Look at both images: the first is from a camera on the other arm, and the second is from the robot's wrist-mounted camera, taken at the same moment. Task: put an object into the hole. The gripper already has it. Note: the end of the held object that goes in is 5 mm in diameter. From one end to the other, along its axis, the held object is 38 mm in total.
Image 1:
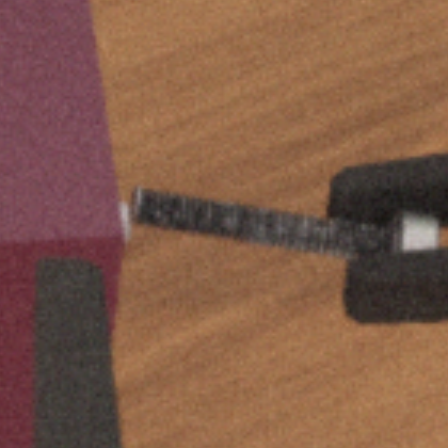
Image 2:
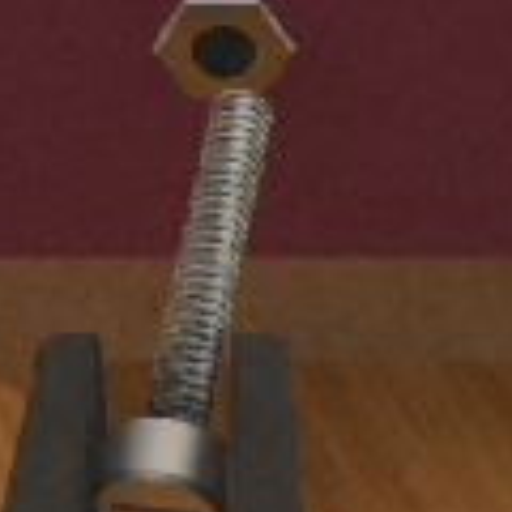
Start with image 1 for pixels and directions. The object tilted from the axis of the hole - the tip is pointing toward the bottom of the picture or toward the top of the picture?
up
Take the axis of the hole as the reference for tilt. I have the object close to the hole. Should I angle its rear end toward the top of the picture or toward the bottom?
Top
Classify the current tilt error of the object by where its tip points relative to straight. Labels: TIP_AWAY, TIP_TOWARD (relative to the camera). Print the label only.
TIP_TOWARD
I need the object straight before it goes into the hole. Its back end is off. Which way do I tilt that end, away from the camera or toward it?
Toward the camera.
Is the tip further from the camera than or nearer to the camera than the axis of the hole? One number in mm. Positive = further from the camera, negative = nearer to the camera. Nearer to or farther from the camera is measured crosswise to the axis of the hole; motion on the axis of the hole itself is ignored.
1
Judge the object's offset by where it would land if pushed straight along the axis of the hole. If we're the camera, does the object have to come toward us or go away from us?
toward us
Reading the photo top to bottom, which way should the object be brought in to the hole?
Toward the bottom
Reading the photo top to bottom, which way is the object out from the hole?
Toward the top
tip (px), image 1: (132, 205)
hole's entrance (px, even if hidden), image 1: (76, 218)
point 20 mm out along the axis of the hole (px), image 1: (241, 209)
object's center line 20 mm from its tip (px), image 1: (291, 231)
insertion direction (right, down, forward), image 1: [-0.99, 0.07, -0.09]
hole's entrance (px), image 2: (223, 52)
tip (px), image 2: (242, 108)
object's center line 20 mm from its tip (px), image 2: (199, 311)
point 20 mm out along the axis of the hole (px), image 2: (216, 218)
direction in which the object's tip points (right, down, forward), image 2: [0.15, -0.85, 0.51]
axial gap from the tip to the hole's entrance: 7 mm
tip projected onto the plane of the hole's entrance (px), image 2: (244, 54)
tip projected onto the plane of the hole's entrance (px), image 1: (75, 208)
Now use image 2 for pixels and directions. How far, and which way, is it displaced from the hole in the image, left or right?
2 mm right
